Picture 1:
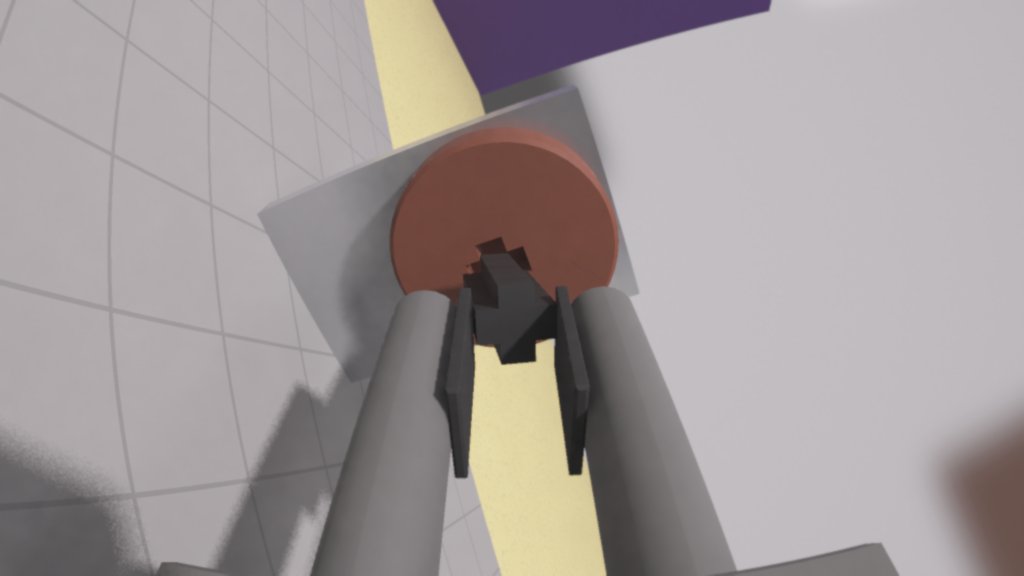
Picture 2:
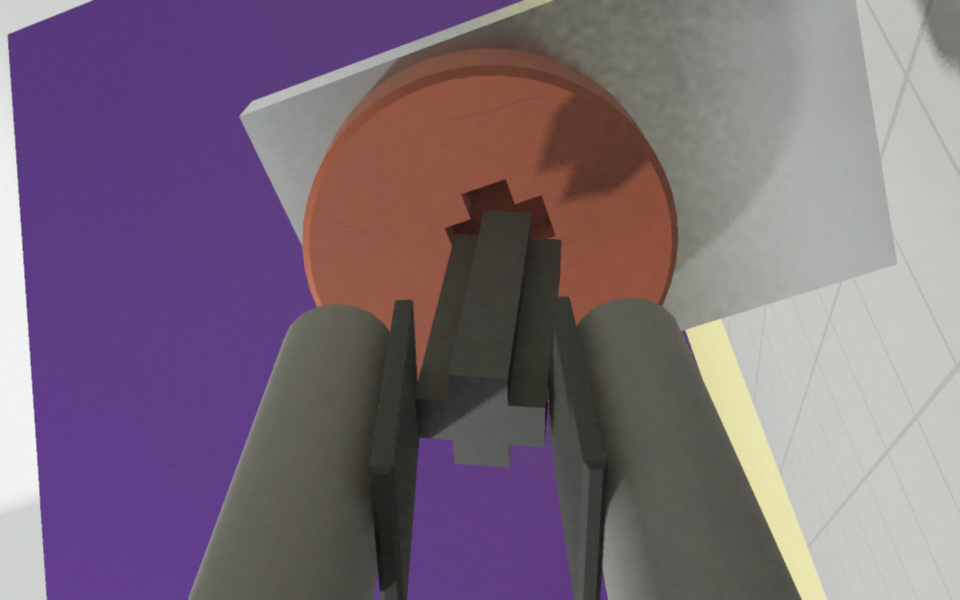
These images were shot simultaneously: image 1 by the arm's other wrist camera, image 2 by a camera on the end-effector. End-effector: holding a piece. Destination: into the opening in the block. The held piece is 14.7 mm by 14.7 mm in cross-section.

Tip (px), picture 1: (495, 285)
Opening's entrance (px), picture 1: (498, 267)
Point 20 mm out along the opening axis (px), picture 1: (498, 306)
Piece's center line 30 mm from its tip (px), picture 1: (516, 322)
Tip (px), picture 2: (508, 255)
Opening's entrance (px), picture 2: (500, 232)
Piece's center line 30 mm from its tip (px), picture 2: (481, 413)
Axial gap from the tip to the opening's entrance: 9 mm
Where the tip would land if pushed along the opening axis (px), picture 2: (505, 230)
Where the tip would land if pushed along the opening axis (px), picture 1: (495, 268)
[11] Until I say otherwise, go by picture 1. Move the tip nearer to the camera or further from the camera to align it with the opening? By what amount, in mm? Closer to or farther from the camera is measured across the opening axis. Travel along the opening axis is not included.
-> 0 mm
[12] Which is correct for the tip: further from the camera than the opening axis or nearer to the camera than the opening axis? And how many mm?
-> 0 mm
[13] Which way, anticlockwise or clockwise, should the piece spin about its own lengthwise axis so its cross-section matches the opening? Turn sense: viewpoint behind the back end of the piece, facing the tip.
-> Anticlockwise
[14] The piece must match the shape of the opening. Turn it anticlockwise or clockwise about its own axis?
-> Anticlockwise
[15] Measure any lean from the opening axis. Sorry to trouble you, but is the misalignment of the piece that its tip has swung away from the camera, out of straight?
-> Yes
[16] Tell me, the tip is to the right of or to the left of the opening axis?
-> Left
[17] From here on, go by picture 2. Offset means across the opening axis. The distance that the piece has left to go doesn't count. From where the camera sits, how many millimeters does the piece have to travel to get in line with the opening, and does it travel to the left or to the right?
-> 1 mm, to the left
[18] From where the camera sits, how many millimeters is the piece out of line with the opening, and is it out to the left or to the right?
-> 1 mm, to the right
